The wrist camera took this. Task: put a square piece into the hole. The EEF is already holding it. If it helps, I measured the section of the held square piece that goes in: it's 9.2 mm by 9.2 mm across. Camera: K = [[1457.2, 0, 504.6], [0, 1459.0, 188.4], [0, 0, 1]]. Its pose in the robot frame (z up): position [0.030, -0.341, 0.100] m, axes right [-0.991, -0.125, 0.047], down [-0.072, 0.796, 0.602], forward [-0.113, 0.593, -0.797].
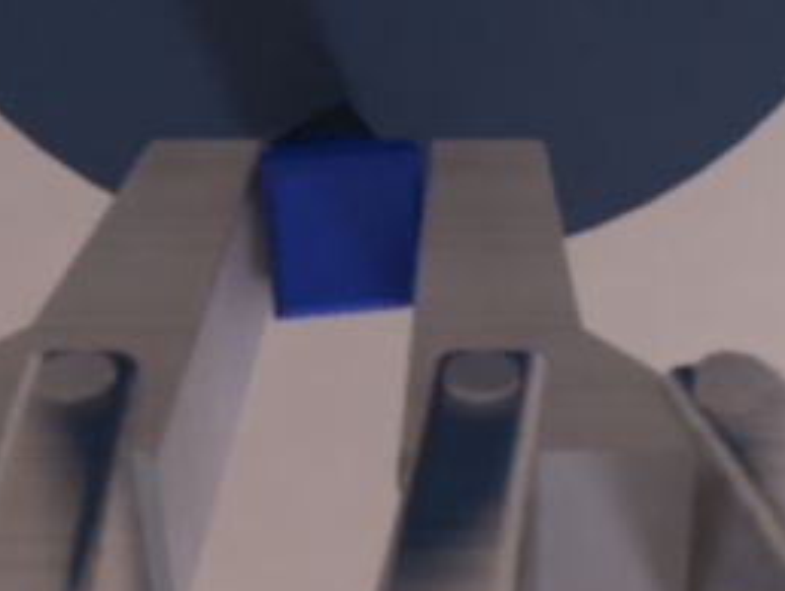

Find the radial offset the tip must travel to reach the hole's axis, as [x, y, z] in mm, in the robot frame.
[-0.5, -0.4, 0.0]

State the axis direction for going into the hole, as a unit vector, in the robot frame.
[0.00, 0.00, -1.00]

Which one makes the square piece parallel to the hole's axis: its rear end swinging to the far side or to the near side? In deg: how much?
29° to the far side

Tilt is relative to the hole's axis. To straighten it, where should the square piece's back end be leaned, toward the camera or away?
It should be leaned away from the camera.

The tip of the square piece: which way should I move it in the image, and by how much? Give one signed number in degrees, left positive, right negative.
-3°

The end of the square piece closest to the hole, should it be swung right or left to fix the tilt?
It should be swung right.

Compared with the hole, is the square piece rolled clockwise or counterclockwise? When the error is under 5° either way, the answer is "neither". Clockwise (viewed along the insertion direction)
clockwise

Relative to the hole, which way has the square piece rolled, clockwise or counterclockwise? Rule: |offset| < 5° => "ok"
clockwise
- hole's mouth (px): (334, 153)
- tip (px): (327, 178)
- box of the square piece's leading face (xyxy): [279, 131, 375, 225]
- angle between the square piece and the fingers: 21°
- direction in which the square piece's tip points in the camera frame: [-0.17, -0.14, 0.98]
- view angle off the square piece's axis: 8°
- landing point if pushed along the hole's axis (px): (329, 155)
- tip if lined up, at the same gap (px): (332, 175)
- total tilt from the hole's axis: 30°
